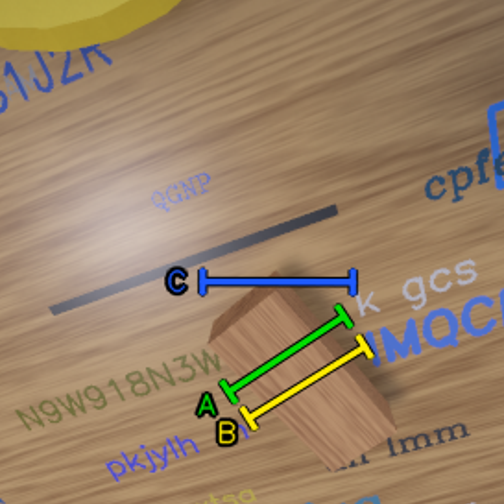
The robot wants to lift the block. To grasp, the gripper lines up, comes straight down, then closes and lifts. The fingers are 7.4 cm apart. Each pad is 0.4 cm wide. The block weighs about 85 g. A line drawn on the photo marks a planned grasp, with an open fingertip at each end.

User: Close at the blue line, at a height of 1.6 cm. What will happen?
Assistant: A finger catches its edge, and pushes it aside.
